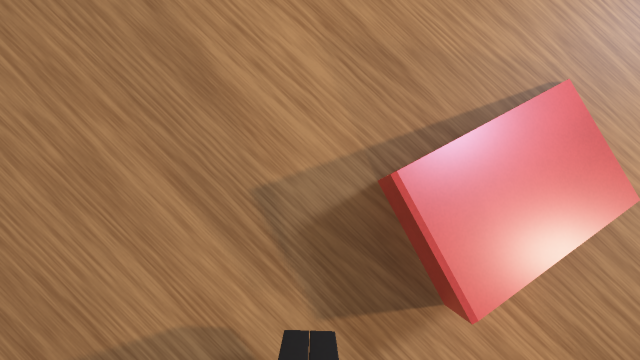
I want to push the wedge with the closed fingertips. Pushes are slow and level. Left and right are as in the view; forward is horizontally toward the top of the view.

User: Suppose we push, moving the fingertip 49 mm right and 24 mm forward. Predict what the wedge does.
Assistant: It slides, and turns counterclockwise by about 15° (seen from above).

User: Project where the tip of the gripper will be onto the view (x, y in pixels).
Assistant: (480, 267)

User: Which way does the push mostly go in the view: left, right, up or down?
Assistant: right

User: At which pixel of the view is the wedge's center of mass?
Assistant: (491, 203)

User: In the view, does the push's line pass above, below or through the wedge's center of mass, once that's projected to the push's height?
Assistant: Below it

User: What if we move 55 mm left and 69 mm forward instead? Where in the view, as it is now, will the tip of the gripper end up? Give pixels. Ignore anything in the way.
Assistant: (122, 112)
